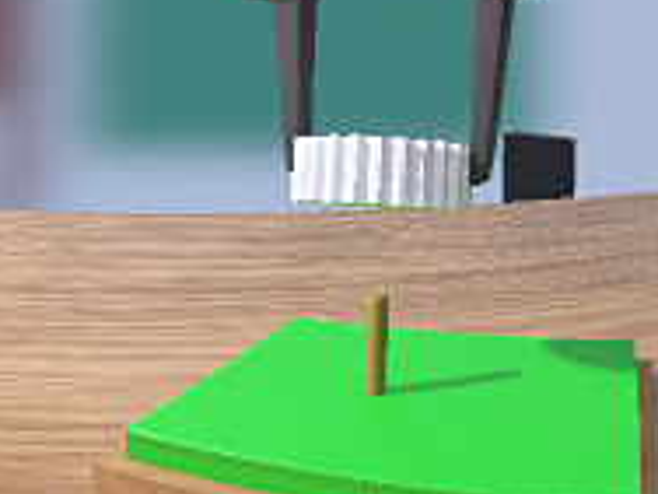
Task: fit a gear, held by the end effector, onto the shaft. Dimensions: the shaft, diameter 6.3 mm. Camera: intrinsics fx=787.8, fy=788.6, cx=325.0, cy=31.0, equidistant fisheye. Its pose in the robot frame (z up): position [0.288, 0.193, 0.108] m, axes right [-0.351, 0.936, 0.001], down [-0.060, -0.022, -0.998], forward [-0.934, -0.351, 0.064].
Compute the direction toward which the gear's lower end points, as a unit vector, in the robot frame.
[0.19, 0.00, -0.98]
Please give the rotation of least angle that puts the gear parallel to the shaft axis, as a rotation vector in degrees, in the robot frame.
[0, 11, 0]
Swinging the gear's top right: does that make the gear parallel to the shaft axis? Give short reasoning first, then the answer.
Lower end at (381, 206)
10 mm back along its center line: (383, 168)
If it were straight, that would be at (381, 168)
The difference has a component of 2.1 px right
At about 3.81 px/mm, that's 2.1 / 3.81 = 0.6 mm
Its top leans asin(0.6 / 10) = 3° that way, so its lower end points left
=> no
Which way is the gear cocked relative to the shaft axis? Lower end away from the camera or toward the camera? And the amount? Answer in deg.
toward, 11 deg
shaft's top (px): (376, 294)
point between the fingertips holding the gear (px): (385, 177)
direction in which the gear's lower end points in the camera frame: [-0.07, 0.97, -0.24]
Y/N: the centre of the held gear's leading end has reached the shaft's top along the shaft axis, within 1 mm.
no
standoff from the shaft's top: 23.5 mm
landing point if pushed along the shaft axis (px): (380, 292)
